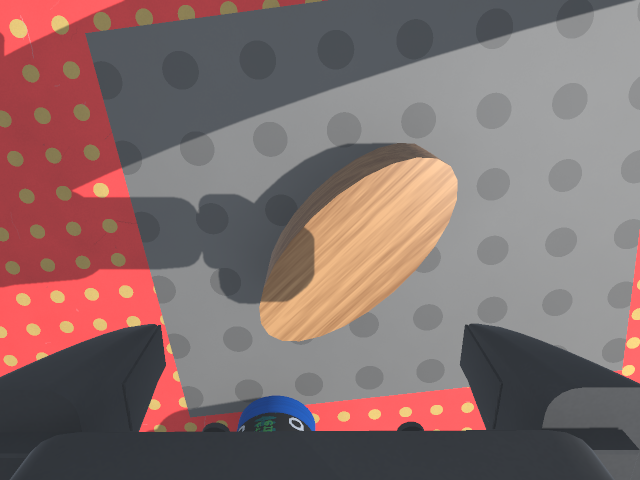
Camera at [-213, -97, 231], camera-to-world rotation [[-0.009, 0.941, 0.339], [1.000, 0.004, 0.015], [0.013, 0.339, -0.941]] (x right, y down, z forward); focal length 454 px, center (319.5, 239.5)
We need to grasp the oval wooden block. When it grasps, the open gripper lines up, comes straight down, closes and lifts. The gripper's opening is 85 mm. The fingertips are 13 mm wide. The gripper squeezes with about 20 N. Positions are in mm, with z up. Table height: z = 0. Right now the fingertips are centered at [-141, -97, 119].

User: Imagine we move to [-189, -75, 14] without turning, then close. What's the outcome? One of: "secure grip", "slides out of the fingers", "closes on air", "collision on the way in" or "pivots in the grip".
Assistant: slides out of the fingers

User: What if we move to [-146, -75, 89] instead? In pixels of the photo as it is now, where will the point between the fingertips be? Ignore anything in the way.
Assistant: [377, 283]

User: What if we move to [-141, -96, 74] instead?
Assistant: [315, 278]

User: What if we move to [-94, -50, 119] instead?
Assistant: [460, 470]

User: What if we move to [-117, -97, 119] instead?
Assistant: [313, 411]
